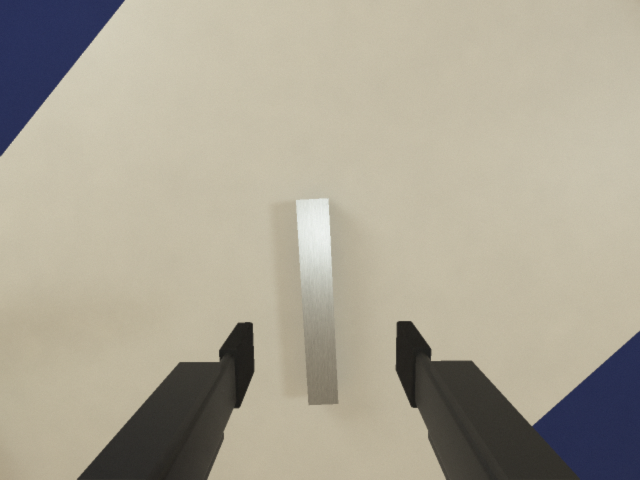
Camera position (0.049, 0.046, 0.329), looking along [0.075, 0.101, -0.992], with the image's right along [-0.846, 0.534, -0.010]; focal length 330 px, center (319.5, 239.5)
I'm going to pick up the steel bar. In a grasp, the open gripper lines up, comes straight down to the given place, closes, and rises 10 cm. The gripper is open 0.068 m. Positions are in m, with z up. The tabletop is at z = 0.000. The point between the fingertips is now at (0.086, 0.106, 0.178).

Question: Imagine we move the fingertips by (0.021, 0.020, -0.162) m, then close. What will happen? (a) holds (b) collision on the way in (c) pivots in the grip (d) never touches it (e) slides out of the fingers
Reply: a
